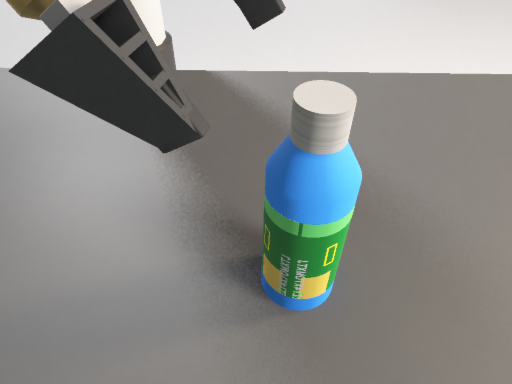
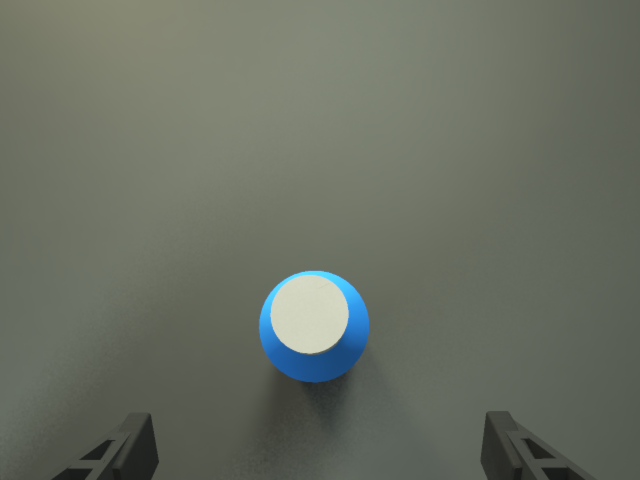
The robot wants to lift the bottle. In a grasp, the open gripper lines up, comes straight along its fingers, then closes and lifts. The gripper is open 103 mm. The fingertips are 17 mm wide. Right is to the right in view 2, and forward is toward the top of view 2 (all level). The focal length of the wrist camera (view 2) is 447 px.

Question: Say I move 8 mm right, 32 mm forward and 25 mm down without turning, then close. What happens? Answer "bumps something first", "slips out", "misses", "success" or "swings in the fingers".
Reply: success
